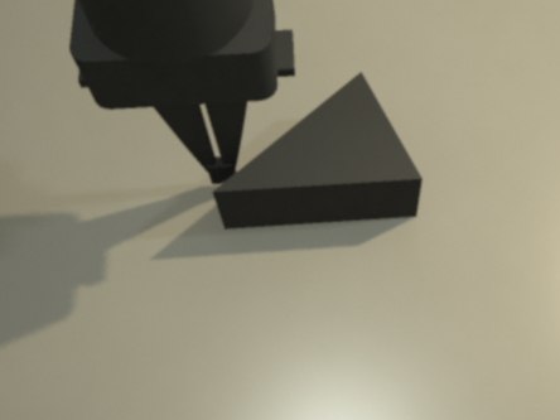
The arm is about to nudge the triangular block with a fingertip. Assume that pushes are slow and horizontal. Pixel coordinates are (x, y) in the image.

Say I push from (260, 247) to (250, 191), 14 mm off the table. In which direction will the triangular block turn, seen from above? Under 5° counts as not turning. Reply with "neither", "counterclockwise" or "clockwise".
clockwise
